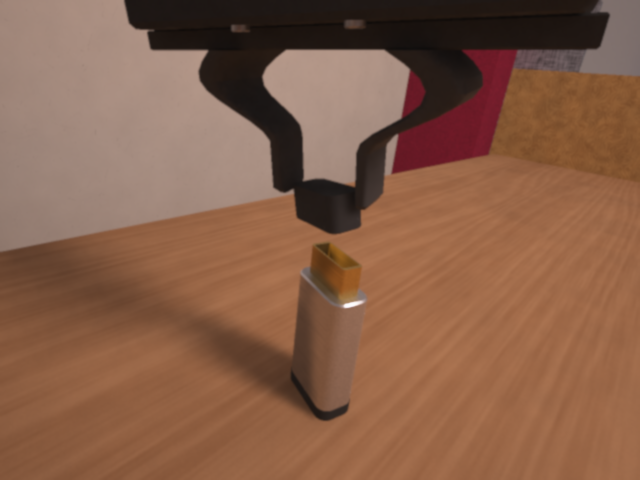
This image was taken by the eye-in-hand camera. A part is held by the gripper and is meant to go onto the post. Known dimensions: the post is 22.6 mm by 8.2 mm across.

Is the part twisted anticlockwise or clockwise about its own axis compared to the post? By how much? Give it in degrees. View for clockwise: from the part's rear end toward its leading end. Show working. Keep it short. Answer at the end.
Across its leading end, its midline runs from (311,225) to (342,217)
Matched to the post, that would run from (311,225) to (342,217)
So it's rolled about 0°
Answer: 0 deg
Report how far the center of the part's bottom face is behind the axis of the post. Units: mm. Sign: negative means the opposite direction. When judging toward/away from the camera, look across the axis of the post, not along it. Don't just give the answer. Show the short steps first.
Leading end at (327,221), post at (336,254)
Gap along the axis ≈ 13.0 mm
Pushed straight on, it lands at (323,254)
Its miss has a component of 1.9 px toward the viewer
Scale that way ≈ 1.18 px/mm
Offset = 1.9 / 1.18 = 1.6 mm
Answer: -1.6
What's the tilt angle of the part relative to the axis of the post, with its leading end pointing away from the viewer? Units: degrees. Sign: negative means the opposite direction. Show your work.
Leading end at (327,221)
10 mm back along its center line: (325,193)
If it were straight, that would be at (330,193)
The difference has a component of 0.2 px away from the viewer
At about 0.83 px/mm, that's 0.2 / 0.83 = 0.2 mm
Its rear end leans asin(0.2 / 10) = 1° that way, so its leading end points toward the viewer
Answer: -1
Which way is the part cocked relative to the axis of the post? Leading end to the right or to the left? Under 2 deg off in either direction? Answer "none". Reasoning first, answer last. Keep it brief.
Leading end at (327,221)
10 mm back along its center line: (325,193)
If it were straight, that would be at (330,193)
The difference has a component of 5.3 px to the left
At about 2.96 px/mm, that's 5.3 / 2.96 = 1.8 mm
Its rear end leans asin(1.8 / 10) = 10° that way, so its leading end points to the right
Answer: Right
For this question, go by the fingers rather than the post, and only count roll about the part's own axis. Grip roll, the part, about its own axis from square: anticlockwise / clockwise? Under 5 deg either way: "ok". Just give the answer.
Clockwise
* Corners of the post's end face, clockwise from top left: (311,243), (329,241), (363,266), (344,270)
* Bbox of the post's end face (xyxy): [311, 241, 363, 270]
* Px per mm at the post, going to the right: 2.7
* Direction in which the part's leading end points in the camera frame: [0.08, 0.93, 0.36]
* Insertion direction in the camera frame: [-0.10, 0.91, 0.40]
